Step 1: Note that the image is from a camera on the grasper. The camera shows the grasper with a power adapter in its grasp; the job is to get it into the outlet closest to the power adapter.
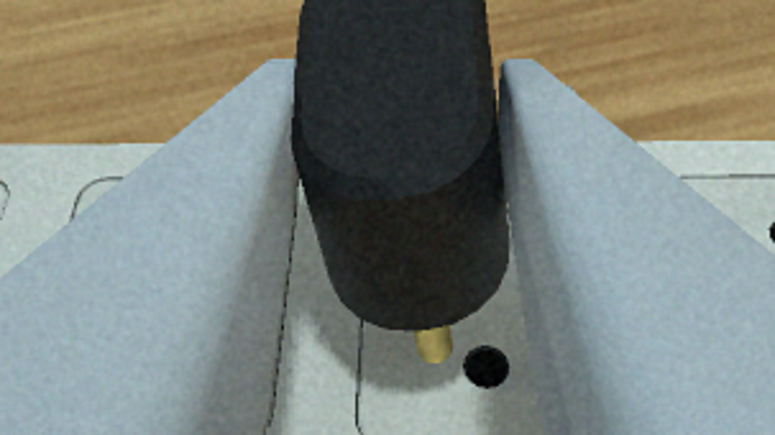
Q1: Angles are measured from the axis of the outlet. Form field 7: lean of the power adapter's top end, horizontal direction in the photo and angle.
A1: Left, 5°
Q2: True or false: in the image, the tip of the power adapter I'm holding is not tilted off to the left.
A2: True
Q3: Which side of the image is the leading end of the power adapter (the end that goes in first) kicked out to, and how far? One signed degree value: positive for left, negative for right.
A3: -5°
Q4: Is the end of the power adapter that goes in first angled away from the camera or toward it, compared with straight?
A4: away
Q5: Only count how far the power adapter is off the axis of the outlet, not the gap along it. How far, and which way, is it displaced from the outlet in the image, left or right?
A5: 6 mm left
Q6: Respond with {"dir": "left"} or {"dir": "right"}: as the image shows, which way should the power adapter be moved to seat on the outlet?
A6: {"dir": "right"}
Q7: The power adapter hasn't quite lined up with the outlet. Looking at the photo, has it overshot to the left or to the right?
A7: It has overshot to the left.
